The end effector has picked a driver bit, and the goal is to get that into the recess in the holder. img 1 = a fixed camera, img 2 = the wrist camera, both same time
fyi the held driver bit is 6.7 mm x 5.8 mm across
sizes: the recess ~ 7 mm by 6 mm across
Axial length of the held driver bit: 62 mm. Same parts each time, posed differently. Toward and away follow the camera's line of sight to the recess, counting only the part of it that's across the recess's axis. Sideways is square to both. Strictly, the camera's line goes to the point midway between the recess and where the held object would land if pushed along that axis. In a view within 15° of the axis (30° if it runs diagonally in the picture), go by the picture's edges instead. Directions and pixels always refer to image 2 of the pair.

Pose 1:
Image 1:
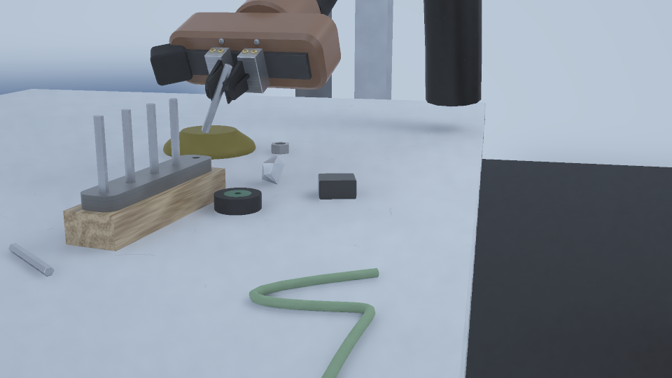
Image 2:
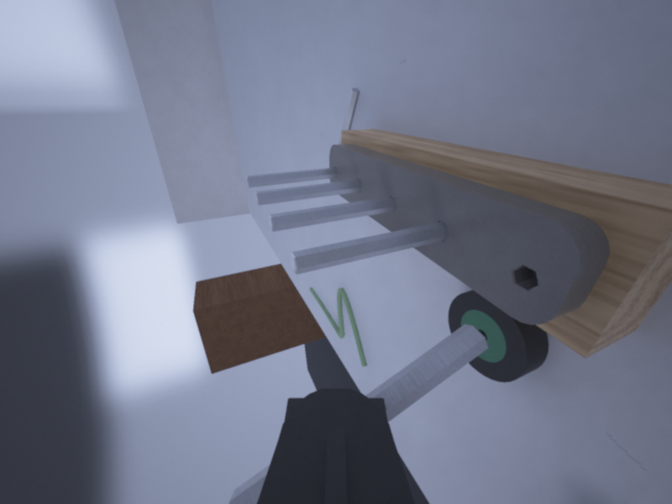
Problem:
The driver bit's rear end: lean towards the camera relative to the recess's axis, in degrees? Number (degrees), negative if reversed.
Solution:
-19

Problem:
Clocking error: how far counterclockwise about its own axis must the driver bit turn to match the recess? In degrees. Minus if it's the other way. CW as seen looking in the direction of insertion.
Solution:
18

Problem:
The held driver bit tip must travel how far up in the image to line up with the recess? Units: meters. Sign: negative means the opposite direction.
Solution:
0.0084
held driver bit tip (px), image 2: (477, 334)
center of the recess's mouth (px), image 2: (524, 278)
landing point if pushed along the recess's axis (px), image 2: (540, 309)
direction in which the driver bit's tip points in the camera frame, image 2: [0.84, -0.53, 0.13]
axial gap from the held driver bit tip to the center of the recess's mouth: 0.0217 m

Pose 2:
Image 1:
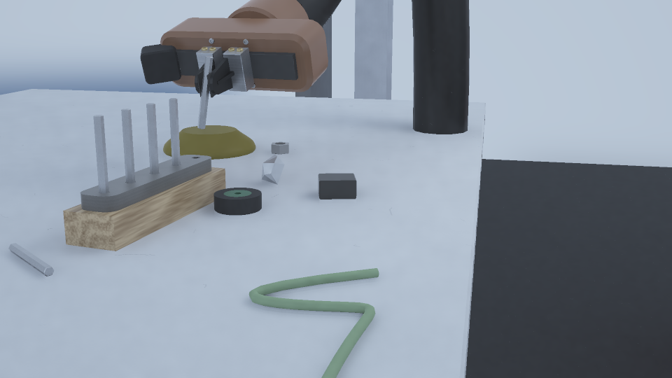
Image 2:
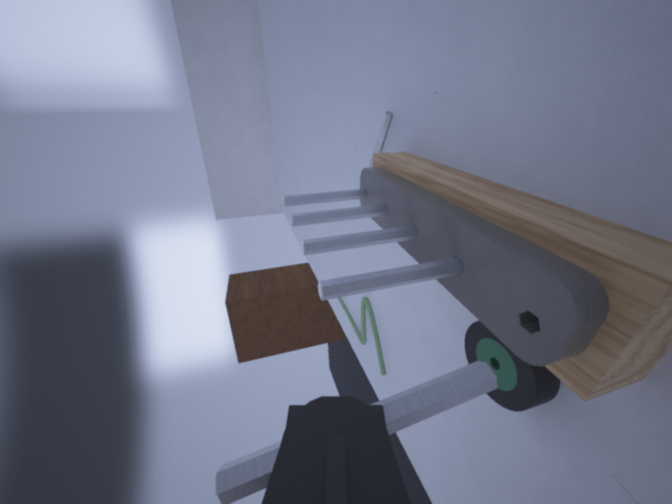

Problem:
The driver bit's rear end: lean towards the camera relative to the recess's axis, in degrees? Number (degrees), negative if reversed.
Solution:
-8

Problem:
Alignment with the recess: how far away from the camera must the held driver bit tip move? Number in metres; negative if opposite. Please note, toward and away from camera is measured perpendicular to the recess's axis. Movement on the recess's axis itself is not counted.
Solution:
0.0056

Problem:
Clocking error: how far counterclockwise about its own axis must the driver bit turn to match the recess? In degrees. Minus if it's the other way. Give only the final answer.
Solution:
14

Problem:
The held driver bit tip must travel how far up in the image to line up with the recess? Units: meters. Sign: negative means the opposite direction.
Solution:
0.0090
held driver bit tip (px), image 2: (488, 373)
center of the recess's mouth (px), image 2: (528, 322)
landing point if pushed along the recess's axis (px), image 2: (564, 350)
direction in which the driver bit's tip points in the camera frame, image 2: [0.94, -0.28, 0.17]
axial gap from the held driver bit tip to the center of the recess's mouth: 0.0236 m
